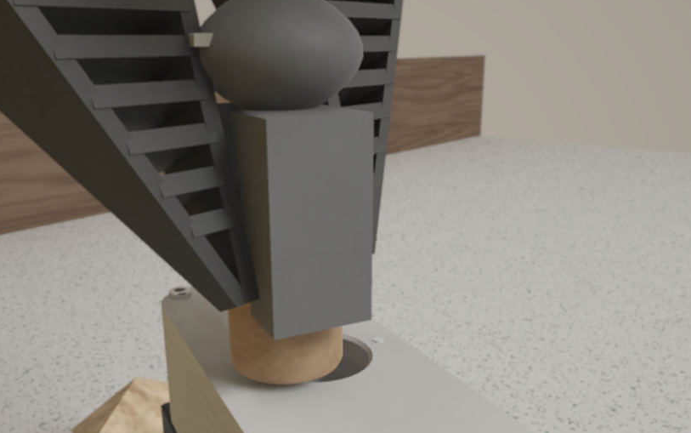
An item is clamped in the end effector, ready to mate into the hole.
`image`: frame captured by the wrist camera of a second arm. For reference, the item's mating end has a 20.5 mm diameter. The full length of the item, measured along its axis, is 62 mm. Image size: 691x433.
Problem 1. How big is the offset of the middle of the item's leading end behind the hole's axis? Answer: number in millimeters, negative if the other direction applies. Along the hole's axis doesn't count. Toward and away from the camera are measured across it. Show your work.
Leading end at (286, 358), hole at (314, 354)
Gap along the axis ≈ 2.1 mm
Pushed straight in, it lands at (287, 368)
Its miss has a component of 13.4 px toward the viewer
Scale that way ≈ 2.41 px/mm
Offset = 13.4 / 2.41 = 5.6 mm
Answer: -5.6

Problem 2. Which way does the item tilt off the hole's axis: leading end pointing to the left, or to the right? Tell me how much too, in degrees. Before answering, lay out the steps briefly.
Leading end at (286, 358)
50 mm back along its center line: (278, 76)
If it were straight, that would be at (278, 76)
The difference has a component of 0.0 px to the right
At about 6.2 px/mm, that's 0.0 / 6.2 = 0.0 mm
Its tail end leans asin(0.0 / 50) = 0° that way
Answer: 0°

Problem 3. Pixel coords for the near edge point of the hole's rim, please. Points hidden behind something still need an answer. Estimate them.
(316, 380)

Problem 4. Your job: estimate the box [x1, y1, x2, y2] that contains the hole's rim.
[260, 332, 368, 380]

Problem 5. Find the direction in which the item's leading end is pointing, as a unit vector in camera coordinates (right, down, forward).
[0.02, 0.96, 0.29]
